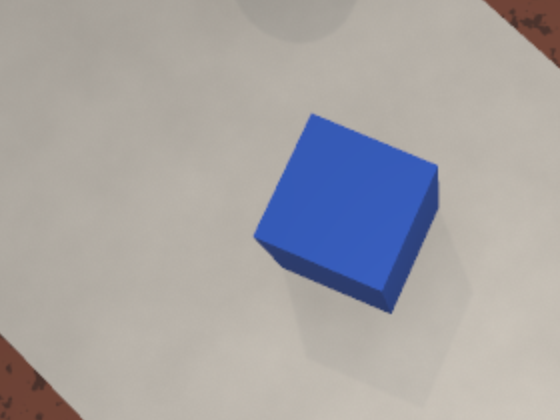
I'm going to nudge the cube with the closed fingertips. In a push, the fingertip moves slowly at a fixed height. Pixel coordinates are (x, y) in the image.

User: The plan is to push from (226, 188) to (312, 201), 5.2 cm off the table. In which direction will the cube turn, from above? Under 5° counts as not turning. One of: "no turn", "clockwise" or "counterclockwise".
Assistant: no turn
